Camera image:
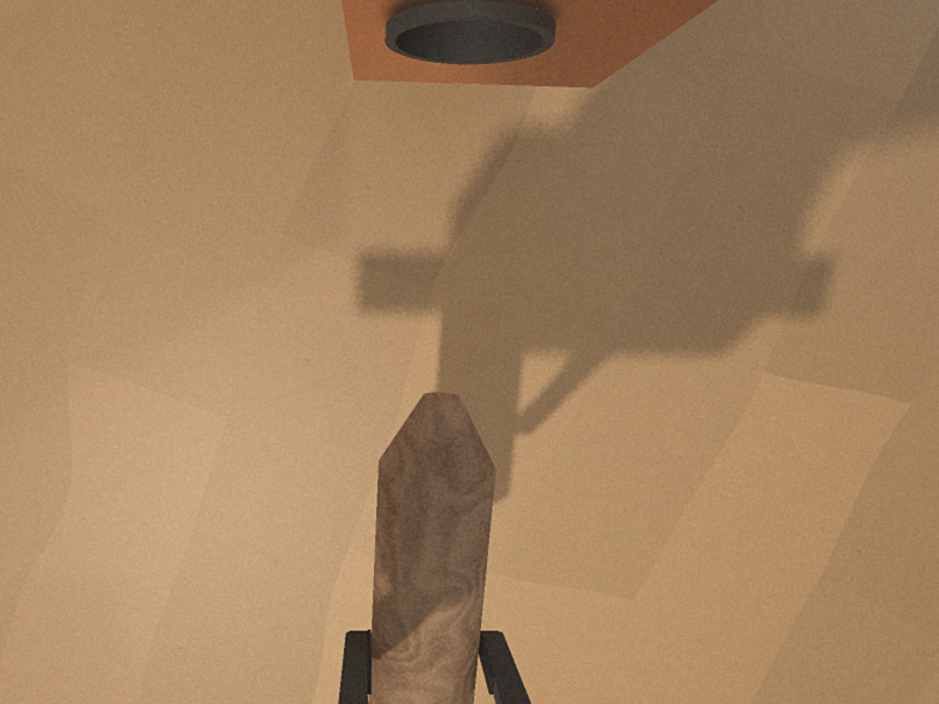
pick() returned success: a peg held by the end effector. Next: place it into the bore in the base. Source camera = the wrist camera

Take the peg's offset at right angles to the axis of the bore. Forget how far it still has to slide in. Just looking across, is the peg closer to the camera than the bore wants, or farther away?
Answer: farther away
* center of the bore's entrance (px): [468, 43]
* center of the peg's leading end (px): [441, 396]
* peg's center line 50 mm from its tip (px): [427, 599]
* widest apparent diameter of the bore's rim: 148 px
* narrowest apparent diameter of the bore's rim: 42 px
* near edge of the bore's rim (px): [470, 20]
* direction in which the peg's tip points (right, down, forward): [0.03, -0.96, -0.29]
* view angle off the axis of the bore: 76.0°
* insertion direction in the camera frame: [0.03, -0.96, -0.29]
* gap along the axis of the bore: 67 mm
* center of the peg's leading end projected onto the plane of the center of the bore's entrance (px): [465, 52]
